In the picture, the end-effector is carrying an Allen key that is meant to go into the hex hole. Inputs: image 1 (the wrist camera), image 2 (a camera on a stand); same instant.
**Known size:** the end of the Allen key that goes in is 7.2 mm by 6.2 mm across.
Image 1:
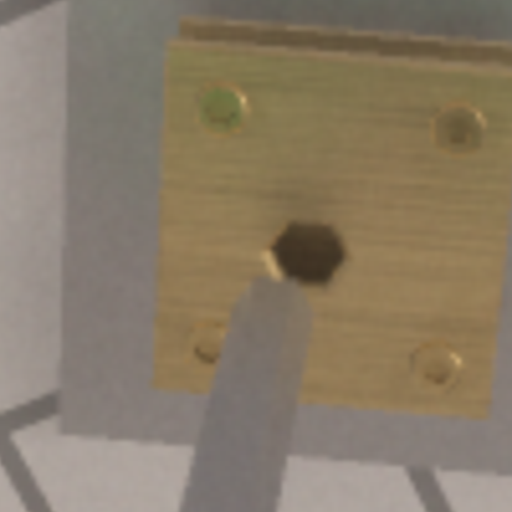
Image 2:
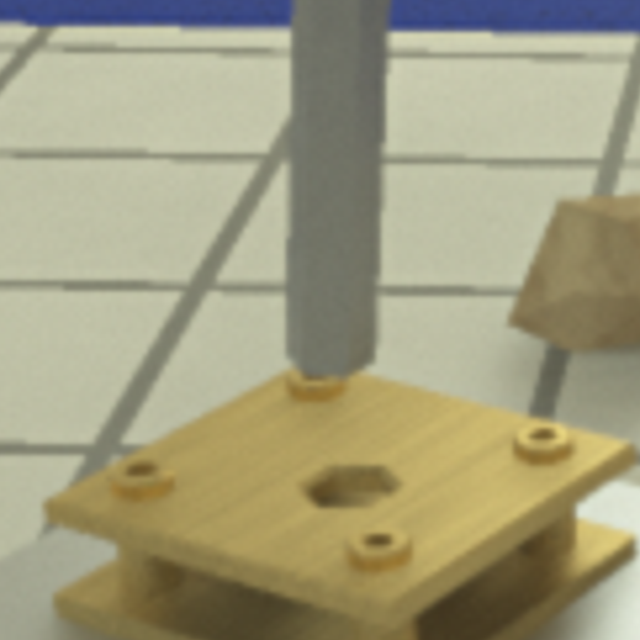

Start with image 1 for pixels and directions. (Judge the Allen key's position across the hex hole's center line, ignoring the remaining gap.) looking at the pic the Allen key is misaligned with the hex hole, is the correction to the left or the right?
to the right
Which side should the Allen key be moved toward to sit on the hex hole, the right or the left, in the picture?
right
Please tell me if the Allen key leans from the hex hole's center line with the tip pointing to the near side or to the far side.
Near side
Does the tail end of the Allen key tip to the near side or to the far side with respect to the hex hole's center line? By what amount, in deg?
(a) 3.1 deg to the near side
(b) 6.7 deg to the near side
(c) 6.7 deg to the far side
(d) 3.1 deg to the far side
c
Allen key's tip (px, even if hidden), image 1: (274, 306)
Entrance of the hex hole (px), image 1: (307, 257)
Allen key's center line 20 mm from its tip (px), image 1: (246, 429)
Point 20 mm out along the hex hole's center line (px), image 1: (289, 341)
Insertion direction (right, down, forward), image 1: [0.07, -0.33, 0.94]
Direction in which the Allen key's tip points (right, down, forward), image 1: [0.09, -0.44, 0.89]
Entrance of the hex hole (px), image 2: (350, 485)
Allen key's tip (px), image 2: (330, 361)
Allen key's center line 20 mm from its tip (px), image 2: (337, 129)
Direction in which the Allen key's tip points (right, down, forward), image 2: [-0.12, 0.89, 0.44]
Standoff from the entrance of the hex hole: 11.7 mm
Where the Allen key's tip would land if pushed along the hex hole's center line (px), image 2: (338, 496)
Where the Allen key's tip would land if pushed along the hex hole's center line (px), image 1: (286, 259)
